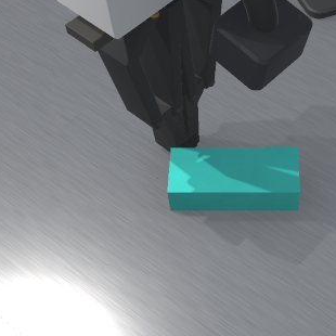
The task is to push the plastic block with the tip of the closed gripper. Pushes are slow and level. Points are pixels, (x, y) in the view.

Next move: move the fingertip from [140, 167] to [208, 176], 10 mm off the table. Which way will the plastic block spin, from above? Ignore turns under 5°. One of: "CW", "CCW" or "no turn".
no turn
